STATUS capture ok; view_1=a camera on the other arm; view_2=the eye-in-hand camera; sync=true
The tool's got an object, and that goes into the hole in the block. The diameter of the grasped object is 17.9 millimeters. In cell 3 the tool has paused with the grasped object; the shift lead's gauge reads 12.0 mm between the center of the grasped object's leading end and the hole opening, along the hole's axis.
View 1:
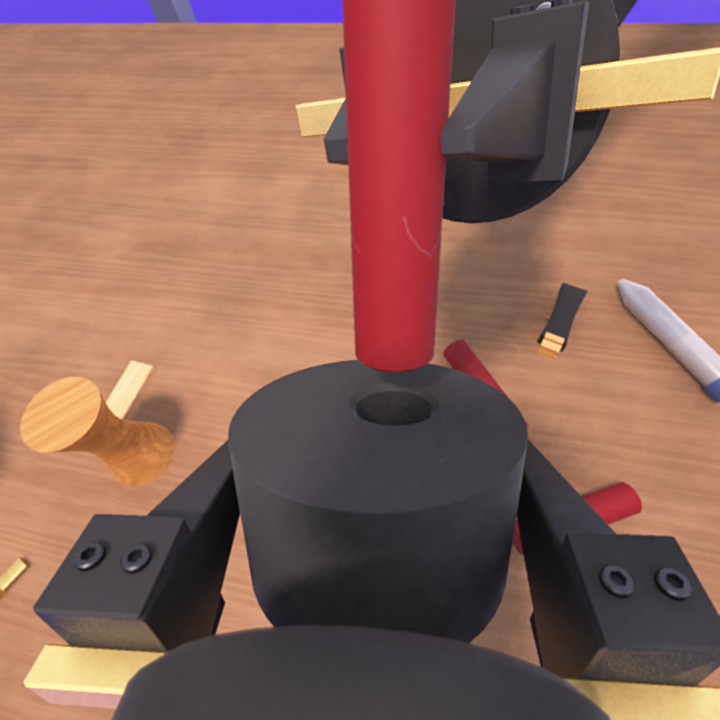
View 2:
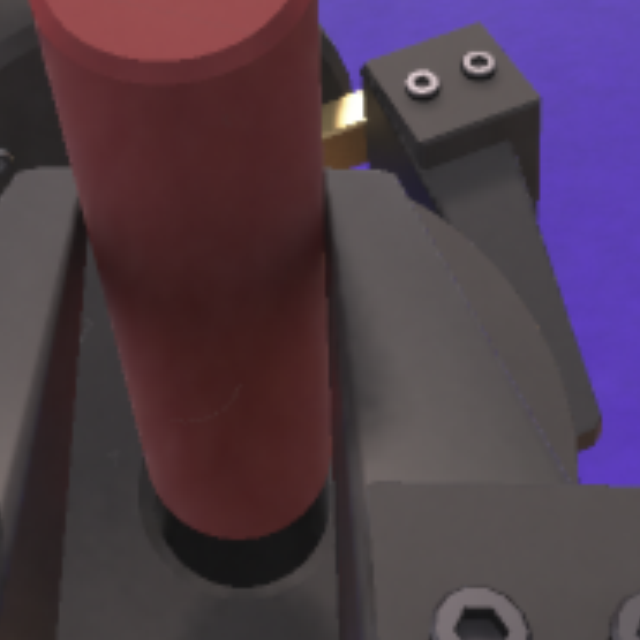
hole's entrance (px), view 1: (393, 402)
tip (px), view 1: (394, 355)
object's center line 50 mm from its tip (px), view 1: (397, 97)
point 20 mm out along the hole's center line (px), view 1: (394, 321)
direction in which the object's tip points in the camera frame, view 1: [0.02, 0.89, 0.46]
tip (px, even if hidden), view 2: (238, 449)
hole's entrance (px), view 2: (241, 489)
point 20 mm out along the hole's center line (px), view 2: (237, 420)
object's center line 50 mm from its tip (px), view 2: (197, 153)
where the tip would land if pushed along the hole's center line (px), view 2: (241, 488)
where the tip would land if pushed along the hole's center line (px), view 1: (393, 402)

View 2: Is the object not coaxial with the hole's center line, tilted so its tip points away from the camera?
no

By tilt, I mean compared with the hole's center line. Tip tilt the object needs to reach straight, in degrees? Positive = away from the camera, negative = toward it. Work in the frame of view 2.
+5°

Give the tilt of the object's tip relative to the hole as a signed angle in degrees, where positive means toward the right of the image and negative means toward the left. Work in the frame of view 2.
+2°

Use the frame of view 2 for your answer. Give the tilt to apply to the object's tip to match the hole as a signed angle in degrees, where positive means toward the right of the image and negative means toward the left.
-2°
